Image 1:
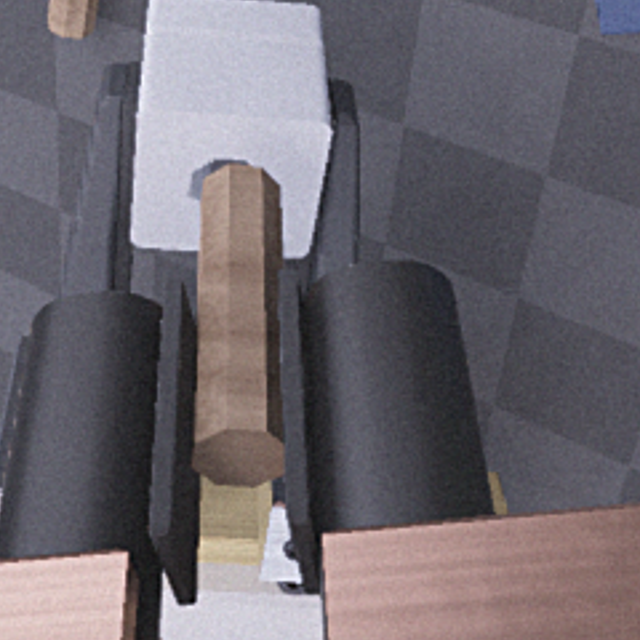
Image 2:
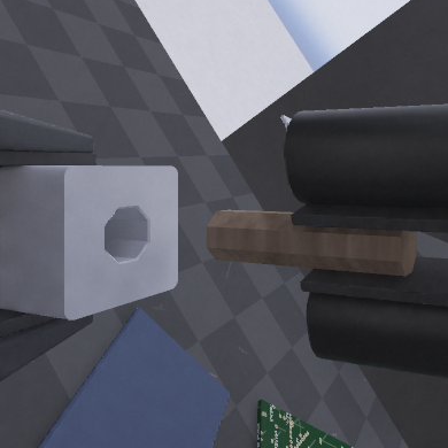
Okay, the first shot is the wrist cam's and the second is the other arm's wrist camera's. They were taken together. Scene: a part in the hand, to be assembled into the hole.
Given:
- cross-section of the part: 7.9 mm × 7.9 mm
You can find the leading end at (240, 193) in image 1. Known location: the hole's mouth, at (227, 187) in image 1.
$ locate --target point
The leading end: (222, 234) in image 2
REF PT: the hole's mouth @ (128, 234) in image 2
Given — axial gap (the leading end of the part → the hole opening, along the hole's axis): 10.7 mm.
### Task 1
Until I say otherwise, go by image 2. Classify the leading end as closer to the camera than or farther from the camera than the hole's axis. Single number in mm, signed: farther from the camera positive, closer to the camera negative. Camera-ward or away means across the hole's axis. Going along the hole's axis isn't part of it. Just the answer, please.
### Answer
9.0
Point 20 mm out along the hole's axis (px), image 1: (225, 321)
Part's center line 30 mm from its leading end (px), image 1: (240, 440)
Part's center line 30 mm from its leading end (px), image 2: (396, 245)
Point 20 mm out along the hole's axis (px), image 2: (236, 241)
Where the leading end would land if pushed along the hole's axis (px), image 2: (171, 231)
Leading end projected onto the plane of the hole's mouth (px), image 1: (240, 127)
